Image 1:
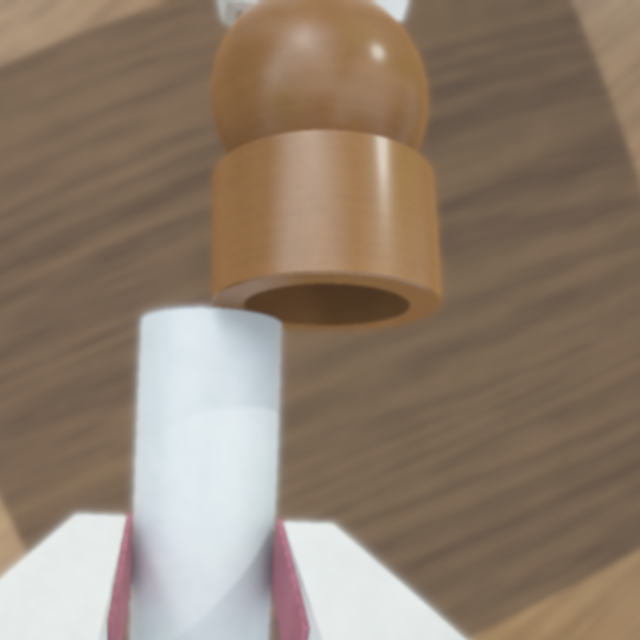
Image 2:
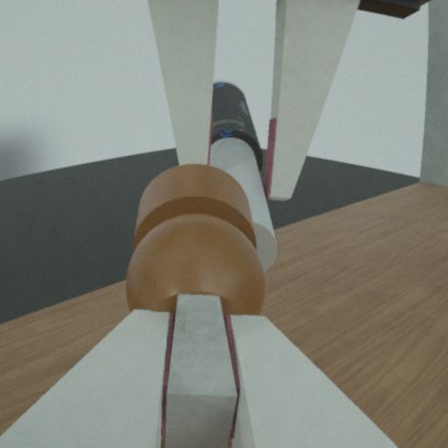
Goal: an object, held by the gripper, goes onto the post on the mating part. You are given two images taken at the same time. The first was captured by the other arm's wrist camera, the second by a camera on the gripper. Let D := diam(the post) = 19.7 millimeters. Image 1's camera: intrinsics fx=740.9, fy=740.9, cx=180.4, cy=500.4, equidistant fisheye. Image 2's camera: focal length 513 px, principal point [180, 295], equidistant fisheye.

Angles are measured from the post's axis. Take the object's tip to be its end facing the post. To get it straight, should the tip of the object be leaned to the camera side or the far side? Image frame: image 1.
Lean it 2° to the far side.

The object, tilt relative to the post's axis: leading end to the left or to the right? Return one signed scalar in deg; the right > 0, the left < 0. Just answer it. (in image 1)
1

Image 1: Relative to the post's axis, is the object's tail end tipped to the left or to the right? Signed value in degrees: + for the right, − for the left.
-1

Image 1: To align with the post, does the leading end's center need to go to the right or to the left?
left

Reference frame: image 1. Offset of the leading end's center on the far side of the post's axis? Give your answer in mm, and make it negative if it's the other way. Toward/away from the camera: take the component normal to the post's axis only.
-9.7
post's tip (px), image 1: [211, 322]
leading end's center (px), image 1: [326, 306]
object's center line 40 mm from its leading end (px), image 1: [316, 44]
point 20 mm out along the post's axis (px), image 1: [215, 190]
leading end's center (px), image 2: [194, 213]
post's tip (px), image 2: [242, 251]
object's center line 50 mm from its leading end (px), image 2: [196, 349]
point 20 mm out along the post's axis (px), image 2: [247, 295]
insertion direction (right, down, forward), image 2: [0.03, -0.61, 0.79]
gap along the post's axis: 0.7 mm
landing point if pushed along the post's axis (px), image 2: [194, 212]
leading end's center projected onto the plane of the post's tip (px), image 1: [326, 312]

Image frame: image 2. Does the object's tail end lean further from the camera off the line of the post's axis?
yes

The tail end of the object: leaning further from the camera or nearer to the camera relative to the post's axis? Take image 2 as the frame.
further
